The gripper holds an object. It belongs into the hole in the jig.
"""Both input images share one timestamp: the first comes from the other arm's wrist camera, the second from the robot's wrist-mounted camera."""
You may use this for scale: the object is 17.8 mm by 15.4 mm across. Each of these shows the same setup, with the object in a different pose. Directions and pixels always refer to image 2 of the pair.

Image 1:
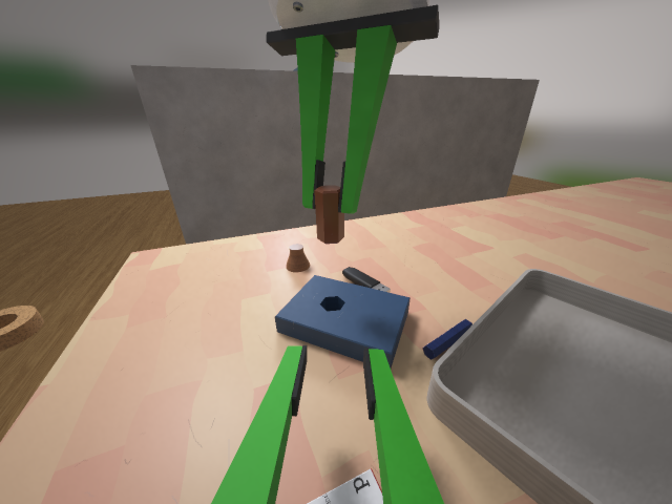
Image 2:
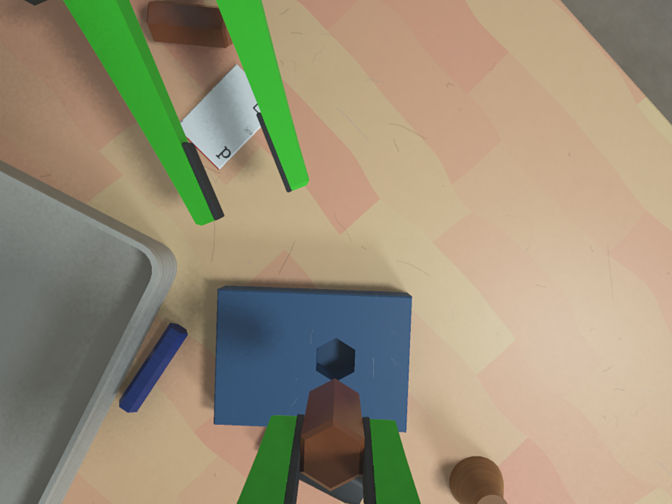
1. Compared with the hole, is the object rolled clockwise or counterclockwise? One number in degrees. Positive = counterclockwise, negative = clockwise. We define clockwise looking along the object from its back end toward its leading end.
0
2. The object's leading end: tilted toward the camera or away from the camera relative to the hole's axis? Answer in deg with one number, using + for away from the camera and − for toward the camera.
0
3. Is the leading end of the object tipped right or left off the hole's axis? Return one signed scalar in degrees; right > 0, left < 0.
0
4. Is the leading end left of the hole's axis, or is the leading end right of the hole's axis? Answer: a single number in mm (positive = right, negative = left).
0.0
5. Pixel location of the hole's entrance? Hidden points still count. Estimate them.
[335, 360]
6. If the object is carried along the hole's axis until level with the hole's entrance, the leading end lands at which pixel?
[335, 360]

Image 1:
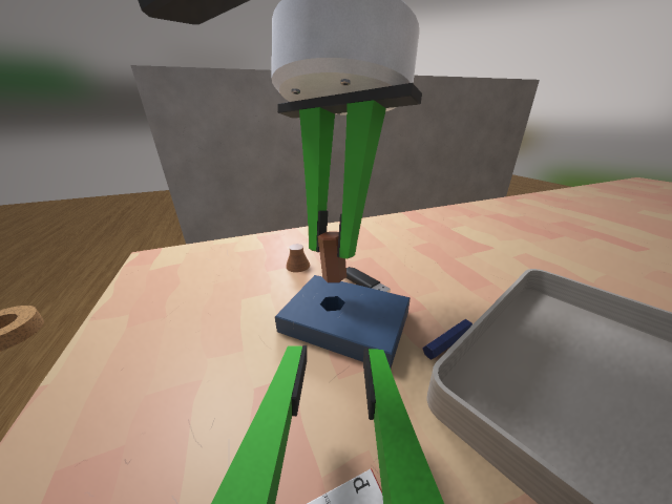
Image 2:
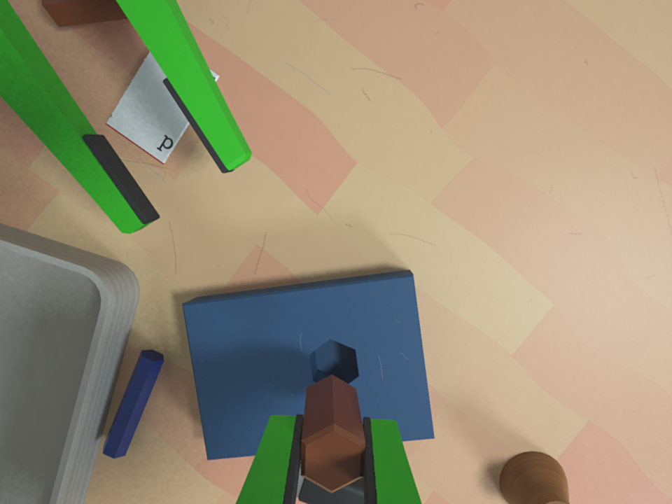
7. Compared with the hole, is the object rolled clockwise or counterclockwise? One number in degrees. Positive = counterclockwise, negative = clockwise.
-10
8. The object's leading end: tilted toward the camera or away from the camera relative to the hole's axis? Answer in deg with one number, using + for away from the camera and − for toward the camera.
0
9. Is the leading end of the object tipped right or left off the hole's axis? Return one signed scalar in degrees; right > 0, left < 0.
-6
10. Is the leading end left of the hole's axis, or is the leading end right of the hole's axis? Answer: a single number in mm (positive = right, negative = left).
1.7
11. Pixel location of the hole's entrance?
[334, 365]
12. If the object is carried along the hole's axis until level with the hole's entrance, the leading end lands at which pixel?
[335, 378]
